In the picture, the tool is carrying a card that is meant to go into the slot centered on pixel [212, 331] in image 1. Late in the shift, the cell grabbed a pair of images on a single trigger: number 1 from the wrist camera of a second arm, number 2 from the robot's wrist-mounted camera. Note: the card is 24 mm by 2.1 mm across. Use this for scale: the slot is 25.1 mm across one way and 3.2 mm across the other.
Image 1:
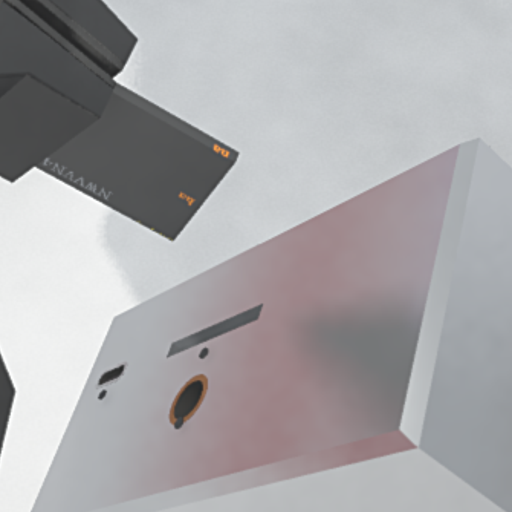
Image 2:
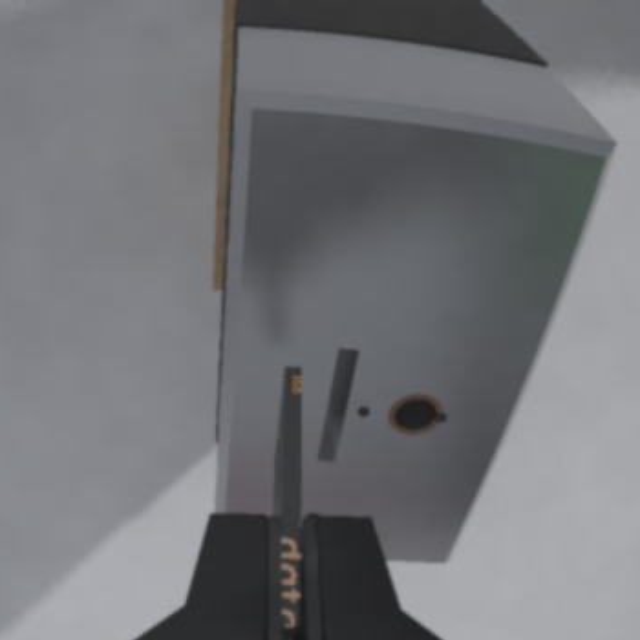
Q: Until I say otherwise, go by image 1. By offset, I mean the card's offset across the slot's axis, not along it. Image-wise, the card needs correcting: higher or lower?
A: Lower
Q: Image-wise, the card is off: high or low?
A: High
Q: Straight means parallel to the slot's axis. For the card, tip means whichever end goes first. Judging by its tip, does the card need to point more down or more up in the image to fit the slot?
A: down
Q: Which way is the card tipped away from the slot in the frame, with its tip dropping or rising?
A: rising
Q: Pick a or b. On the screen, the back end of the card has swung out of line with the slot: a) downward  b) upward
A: a
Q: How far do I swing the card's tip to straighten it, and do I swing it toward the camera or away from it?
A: 12°, away from the camera
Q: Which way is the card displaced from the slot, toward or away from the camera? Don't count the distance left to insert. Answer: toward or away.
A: toward
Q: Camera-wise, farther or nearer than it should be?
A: Nearer
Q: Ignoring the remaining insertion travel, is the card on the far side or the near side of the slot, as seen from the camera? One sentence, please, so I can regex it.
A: It is on the near side.
